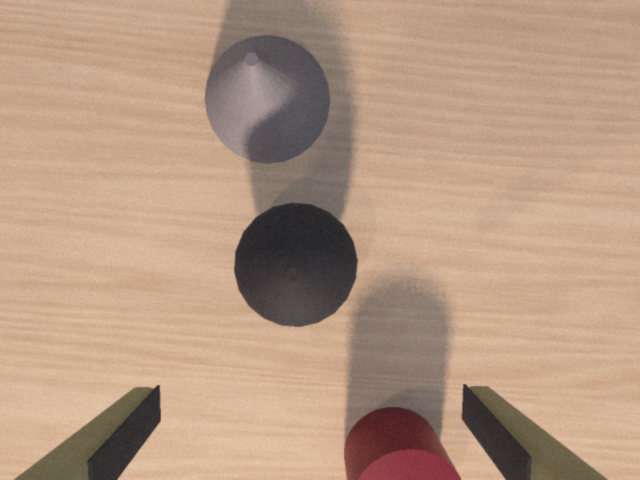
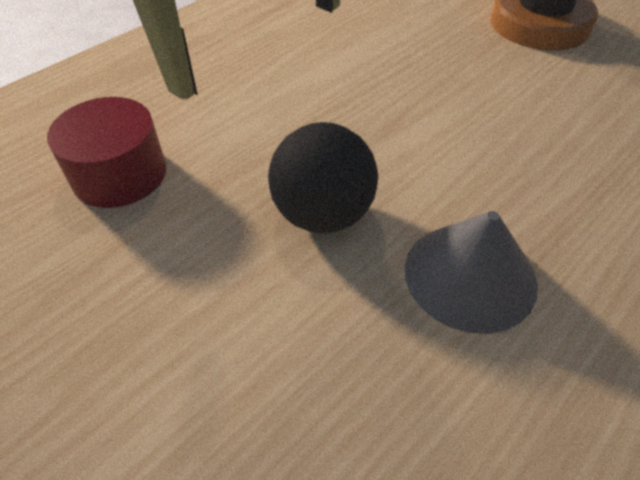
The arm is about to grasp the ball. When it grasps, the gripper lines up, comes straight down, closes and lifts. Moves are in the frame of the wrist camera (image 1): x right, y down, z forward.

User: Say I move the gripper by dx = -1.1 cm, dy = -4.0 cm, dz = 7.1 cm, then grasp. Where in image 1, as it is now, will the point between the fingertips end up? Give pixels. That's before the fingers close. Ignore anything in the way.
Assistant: (293, 260)

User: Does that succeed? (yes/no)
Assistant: yes

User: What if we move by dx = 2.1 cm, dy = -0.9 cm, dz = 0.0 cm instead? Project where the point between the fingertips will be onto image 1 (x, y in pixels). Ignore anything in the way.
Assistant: (380, 373)

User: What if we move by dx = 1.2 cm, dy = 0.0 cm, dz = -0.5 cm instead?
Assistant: (353, 409)

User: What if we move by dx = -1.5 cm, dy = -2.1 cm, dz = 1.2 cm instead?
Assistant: (270, 324)

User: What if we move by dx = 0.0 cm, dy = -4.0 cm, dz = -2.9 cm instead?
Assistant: (309, 286)
